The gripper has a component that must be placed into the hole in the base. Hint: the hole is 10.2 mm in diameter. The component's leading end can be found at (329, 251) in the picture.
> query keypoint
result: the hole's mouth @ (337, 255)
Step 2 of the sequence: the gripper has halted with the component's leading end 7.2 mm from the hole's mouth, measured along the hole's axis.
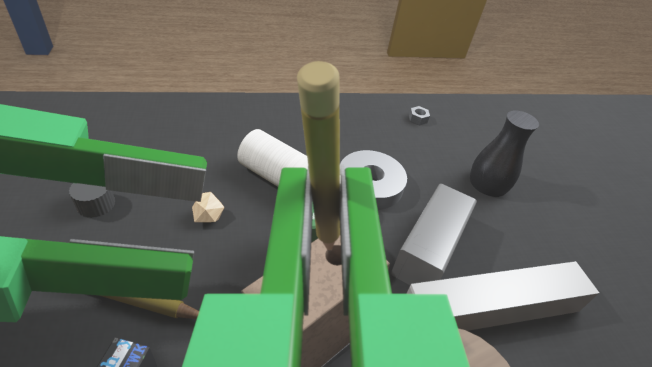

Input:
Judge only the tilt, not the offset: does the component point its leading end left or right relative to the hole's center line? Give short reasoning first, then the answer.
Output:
Leading end at (329, 251)
50 mm back along its center line: (325, 191)
If it were straight, that would be at (330, 170)
The difference has a component of 4.2 px left
At about 3.16 px/mm, that's 4.2 / 3.16 = 1.3 mm
Its back end leans asin(1.3 / 50) = 1° that way, so its leading end points right
=> Right
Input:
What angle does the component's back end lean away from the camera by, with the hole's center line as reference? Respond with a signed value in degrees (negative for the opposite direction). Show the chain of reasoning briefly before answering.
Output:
If it were straight, the component would be seen about 31° from end-on
It's seen about 22° from end-on
Its back end leans 31 - 22 = 9° towards the camera, so its leading end points away from the camera
=> -9
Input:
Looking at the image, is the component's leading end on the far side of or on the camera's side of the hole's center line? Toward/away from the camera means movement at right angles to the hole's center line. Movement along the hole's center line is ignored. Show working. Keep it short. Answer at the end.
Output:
Leading end at (329, 251), hole at (337, 255)
Gap along the axis ≈ 7.2 mm
Pushed straight in, it lands at (329, 260)
Its miss has a component of 5.7 px towards the camera
Scale that way ≈ 2.05 px/mm
Offset = 5.7 / 2.05 = 2.8 mm
=> Camera's side
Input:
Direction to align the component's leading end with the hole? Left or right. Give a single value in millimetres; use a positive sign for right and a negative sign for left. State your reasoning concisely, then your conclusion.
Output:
Leading end at (329, 251), hole at (337, 255)
Gap along the axis ≈ 7.2 mm
Pushed straight in, it lands at (329, 260)
Its miss has a component of 7.5 px left
Scale that way ≈ 2.33 px/mm
Offset = 7.5 / 2.33 = 3.2 mm
=> 3.2
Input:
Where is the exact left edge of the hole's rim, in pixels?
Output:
(325, 254)
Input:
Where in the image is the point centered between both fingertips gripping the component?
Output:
(326, 192)
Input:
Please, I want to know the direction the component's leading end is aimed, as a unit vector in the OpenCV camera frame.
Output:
[0.03, 0.52, 0.86]
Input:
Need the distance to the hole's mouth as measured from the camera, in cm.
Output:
18.4 cm
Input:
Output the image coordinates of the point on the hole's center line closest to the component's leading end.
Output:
(337, 246)
